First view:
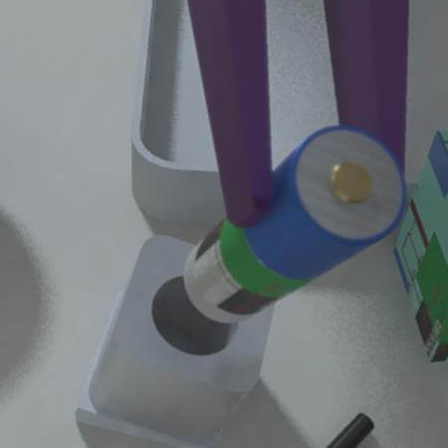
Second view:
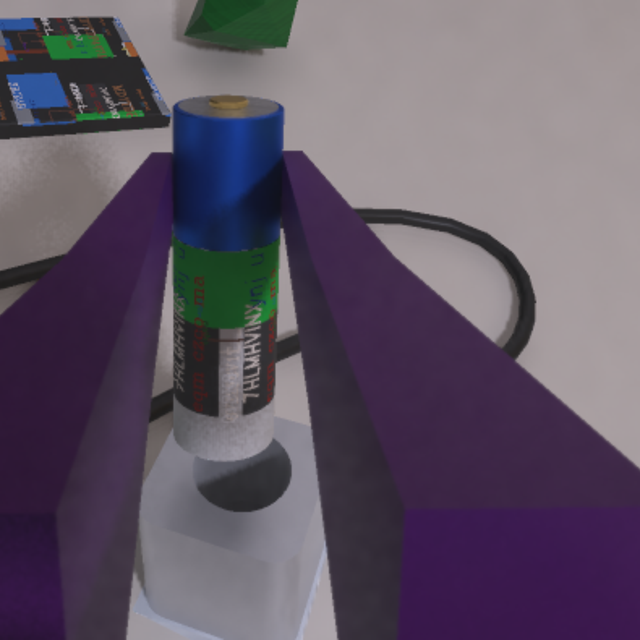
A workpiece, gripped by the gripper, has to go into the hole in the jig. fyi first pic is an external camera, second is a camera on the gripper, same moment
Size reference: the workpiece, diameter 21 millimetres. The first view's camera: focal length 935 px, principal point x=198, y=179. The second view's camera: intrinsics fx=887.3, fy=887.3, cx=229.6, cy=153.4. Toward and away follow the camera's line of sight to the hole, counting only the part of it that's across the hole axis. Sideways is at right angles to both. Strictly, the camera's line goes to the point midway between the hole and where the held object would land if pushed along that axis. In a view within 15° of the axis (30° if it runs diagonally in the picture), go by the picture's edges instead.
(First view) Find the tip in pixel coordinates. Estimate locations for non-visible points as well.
x=226, y=278

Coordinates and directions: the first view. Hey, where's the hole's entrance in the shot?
x=195, y=314

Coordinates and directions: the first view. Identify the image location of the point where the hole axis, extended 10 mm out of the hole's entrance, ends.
x=206, y=294

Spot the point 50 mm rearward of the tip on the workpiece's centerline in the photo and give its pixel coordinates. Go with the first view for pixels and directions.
x=305, y=217

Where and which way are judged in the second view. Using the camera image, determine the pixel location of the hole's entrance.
x=242, y=468

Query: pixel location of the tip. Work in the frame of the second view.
x=223, y=432

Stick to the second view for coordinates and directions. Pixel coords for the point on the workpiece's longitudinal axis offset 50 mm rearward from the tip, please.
x=227, y=206

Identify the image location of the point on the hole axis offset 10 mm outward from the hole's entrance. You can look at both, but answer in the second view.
x=242, y=438

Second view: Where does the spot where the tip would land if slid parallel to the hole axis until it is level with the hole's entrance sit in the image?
x=224, y=476

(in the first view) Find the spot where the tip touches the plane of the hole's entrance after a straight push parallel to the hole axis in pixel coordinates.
x=210, y=307

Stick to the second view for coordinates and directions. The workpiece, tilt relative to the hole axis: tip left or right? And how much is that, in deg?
left, 1°

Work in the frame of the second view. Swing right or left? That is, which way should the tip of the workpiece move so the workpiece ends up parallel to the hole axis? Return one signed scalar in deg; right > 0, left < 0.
1

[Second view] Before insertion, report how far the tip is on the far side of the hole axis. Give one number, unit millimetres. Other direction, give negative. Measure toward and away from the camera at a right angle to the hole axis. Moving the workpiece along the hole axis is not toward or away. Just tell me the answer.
-2.0

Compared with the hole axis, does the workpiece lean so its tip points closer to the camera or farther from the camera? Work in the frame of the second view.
closer

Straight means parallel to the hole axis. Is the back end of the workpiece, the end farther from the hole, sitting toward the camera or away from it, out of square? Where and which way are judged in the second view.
Away from it

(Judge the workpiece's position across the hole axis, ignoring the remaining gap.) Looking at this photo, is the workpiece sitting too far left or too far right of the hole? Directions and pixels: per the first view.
It's sitting too far right.

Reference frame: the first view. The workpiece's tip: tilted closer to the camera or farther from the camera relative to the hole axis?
farther

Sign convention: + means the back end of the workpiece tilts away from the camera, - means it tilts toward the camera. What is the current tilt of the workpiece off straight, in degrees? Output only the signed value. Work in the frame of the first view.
-15

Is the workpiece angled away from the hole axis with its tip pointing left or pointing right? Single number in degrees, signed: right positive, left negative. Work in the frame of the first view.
-8

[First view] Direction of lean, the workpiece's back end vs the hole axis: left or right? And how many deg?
right, 8°
